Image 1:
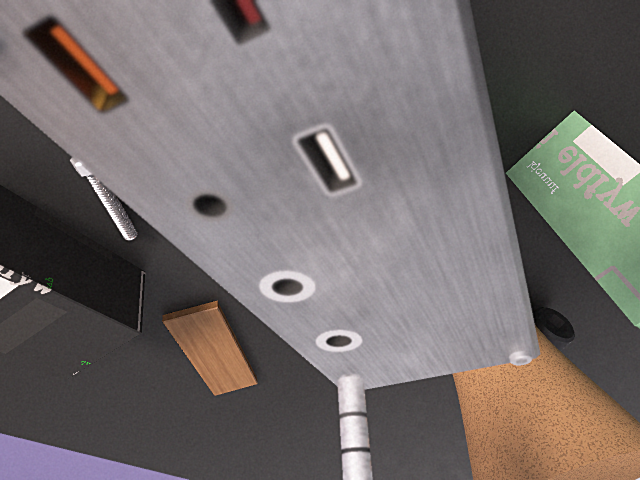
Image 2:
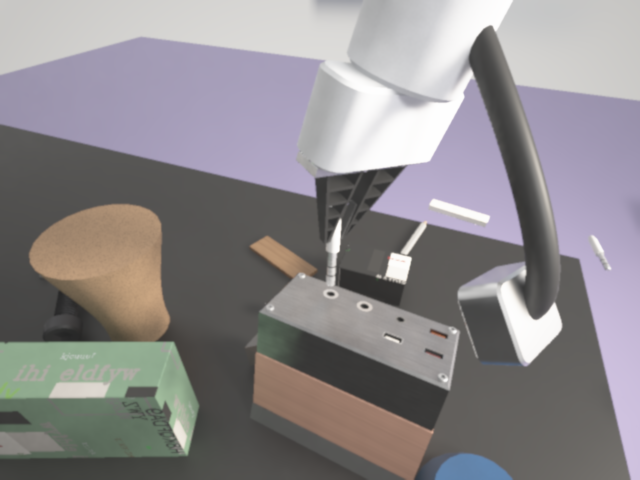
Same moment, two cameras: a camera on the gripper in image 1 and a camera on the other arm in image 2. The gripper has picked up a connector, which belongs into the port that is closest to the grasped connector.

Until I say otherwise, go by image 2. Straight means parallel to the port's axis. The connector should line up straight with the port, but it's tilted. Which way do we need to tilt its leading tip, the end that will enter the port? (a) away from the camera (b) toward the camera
a
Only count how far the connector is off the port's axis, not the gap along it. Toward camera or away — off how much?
2 mm toward the camera.
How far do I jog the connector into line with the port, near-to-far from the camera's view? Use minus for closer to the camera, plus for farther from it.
+2 mm
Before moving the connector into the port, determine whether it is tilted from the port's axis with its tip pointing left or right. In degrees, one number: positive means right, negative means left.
5
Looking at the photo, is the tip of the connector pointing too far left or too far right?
It's pointing too far right.
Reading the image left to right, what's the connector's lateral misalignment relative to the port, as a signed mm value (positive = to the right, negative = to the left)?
-2 mm
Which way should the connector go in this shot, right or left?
It should go right.
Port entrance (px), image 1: (338,341)
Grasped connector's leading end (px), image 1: (350,376)
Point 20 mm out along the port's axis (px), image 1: (342,420)
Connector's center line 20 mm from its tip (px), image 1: (356,466)
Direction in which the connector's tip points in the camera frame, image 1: [-0.04, -0.83, 0.56]
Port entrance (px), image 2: (330,293)
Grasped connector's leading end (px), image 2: (330,284)
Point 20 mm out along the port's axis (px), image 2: (334,272)
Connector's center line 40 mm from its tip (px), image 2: (333,237)
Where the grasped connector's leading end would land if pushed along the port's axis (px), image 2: (328,294)
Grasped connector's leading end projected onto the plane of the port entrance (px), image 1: (348,340)
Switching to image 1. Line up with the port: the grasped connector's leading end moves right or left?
Left
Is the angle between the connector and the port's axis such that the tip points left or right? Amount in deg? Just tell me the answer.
Left, 1°
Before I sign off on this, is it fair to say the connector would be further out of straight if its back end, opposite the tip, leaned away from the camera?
Yes
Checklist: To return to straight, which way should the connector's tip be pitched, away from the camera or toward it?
The tip should be pitched 5° away from the camera.
